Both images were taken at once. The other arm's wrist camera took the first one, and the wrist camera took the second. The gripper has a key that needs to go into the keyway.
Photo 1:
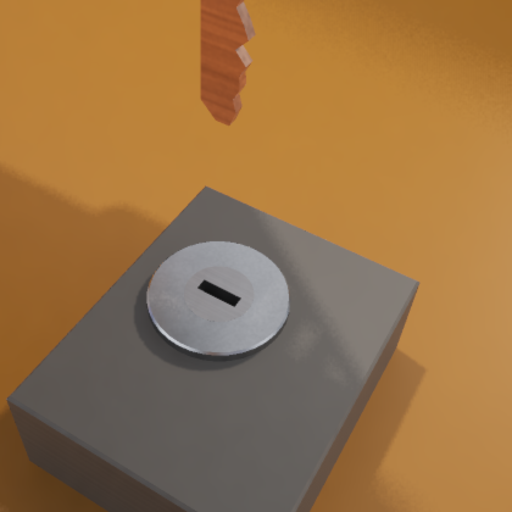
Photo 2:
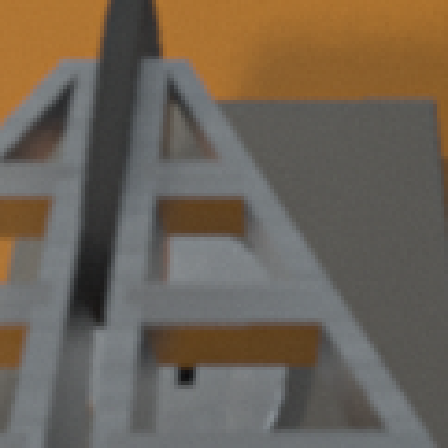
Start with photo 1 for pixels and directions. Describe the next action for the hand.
It's lined up and straight, so guide it straight in.
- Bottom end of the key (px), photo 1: [225, 120]
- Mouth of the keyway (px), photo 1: [219, 293]
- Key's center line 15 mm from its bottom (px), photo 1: [228, 35]
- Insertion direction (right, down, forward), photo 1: [-0.05, 0.68, 0.73]
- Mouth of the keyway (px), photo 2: [187, 346]
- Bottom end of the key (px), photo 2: [161, 259]
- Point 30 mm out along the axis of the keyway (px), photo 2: [171, 291]
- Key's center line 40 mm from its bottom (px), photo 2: [121, 128]
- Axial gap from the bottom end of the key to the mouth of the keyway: 43.9 mm
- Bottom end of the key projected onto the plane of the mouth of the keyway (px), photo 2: [186, 346]
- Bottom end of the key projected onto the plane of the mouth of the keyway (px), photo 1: [219, 293]
